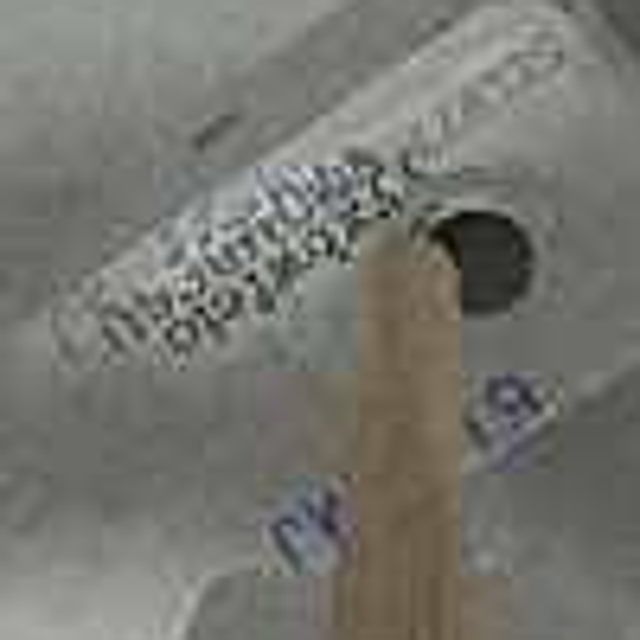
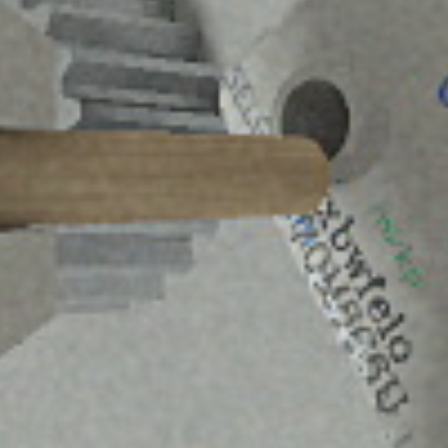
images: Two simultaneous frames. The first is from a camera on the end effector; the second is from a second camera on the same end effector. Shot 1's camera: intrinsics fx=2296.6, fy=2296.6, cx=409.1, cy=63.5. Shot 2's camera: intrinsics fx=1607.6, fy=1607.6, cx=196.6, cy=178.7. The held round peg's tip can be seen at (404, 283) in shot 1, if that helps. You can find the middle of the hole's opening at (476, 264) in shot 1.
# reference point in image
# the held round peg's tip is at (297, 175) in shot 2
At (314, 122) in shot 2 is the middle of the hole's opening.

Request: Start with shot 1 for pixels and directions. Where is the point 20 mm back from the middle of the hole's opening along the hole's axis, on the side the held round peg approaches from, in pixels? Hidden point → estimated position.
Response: (501, 409)

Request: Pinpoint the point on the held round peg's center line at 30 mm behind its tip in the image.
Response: (402, 549)

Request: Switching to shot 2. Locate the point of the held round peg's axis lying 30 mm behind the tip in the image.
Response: (45, 178)

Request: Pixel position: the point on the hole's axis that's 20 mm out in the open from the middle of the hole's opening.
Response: (154, 106)

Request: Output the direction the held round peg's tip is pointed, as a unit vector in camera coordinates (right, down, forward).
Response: [0.64, -0.01, 0.77]

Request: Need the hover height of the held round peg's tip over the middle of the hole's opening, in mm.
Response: 2 mm

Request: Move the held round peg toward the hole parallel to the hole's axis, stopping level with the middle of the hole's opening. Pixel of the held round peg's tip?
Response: (314, 176)

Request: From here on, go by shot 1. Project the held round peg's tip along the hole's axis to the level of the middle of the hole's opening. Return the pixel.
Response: (402, 267)

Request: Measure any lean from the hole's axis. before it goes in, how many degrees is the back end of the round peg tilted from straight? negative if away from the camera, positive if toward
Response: -2°

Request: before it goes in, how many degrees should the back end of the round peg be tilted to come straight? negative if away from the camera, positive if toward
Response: +2°

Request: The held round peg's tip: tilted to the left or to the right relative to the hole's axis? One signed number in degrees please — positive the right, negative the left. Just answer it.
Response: 3

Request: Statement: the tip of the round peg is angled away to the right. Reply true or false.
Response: true
